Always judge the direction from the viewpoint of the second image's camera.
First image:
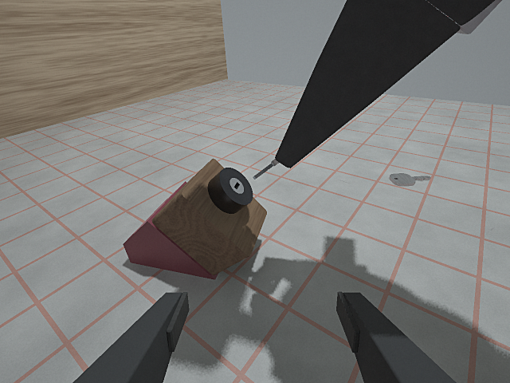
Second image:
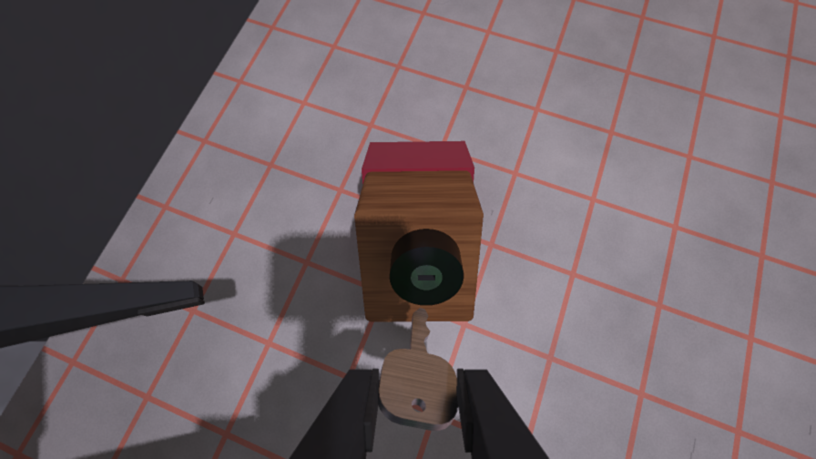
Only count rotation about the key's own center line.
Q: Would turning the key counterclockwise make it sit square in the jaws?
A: yes

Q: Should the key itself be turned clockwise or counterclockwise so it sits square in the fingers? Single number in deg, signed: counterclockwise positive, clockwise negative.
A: 14
